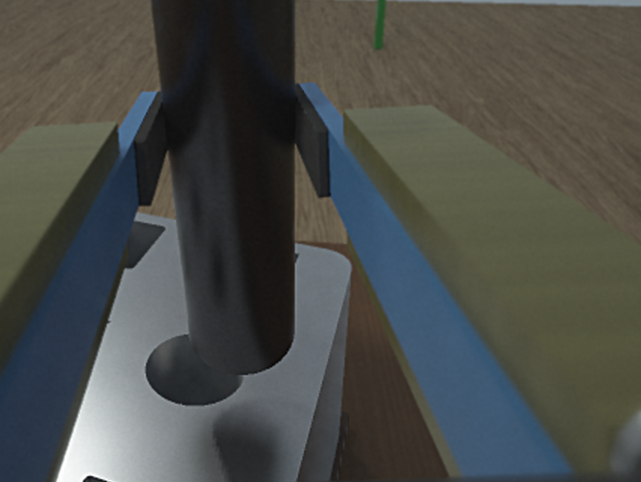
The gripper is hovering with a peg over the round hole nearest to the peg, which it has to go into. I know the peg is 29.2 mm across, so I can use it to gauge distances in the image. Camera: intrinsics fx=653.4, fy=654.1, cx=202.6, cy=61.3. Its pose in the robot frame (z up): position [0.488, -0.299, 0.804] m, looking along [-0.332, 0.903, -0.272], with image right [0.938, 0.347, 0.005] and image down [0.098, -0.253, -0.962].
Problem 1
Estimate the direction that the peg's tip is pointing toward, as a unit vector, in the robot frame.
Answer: [-0.01, 0.24, -0.97]
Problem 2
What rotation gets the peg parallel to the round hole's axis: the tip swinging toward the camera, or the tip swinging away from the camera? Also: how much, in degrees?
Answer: Toward, 13°
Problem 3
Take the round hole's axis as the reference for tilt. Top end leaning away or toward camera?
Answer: toward
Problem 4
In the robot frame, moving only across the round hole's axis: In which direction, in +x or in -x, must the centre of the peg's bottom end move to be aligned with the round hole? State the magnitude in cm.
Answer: -x, 1.45 cm
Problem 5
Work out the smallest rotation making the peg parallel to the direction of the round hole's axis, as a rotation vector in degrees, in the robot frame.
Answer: [-14, -1, 0]
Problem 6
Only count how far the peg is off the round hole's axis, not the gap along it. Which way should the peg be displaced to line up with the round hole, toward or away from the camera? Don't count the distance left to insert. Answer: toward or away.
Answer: away
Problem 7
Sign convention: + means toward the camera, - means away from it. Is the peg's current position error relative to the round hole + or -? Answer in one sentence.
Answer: The error is +.
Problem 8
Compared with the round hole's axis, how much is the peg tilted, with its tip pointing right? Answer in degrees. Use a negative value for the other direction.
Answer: +4
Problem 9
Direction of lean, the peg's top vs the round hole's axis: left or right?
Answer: Left
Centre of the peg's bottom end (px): x=241, y=327
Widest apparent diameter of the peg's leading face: 106 px
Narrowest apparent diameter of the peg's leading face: 89 px
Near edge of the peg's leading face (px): x=243, y=375
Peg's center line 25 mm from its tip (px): x=237, y=261
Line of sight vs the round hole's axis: 49°
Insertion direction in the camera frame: [0.00, 0.96, 0.27]
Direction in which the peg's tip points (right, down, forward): [0.07, 0.87, 0.48]
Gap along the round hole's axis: 1.98 cm
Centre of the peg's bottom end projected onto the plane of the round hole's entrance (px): x=239, y=386
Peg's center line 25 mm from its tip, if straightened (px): x=243, y=246
